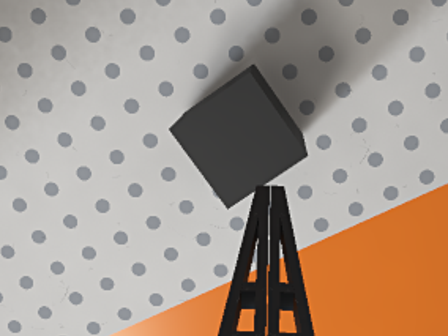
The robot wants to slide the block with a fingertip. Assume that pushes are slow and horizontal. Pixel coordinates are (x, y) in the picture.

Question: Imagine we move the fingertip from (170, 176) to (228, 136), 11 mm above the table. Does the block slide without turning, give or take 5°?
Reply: Yes.
